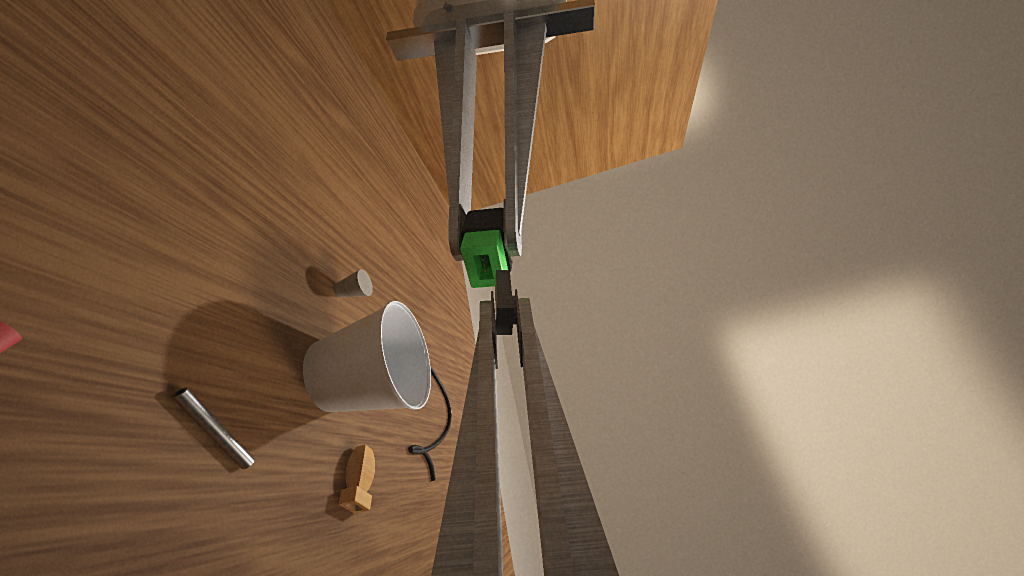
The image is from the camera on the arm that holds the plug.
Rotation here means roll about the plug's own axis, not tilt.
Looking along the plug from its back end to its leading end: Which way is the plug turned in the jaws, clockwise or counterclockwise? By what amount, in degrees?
Clockwise, 6°
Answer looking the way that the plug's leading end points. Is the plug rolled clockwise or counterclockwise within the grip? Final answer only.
Clockwise
